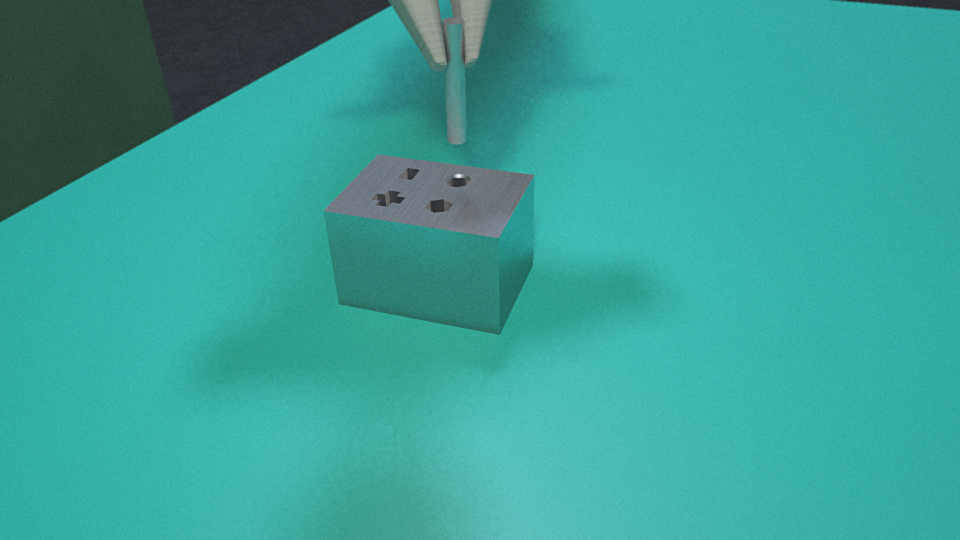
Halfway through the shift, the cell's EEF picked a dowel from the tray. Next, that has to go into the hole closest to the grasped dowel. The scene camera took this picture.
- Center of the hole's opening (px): (457, 180)
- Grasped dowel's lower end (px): (457, 139)
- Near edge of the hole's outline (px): (457, 185)
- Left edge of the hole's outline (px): (446, 181)
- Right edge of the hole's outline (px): (468, 180)
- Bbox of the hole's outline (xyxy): [446, 175, 468, 185]
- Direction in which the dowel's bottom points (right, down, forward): [0.01, 0.80, 0.60]
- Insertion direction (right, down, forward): [0.02, 0.82, 0.57]
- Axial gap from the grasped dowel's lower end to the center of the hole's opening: 11.1 mm
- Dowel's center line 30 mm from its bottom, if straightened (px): (452, 36)
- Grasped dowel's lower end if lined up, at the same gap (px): (456, 146)
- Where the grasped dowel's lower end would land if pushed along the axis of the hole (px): (458, 173)
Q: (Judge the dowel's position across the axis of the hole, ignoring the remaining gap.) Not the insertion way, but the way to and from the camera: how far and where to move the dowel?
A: 4.2 mm closer to the camera
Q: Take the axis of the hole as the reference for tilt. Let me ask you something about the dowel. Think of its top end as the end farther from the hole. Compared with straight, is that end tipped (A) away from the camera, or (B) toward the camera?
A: B
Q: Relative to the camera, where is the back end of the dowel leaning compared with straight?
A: Toward the camera
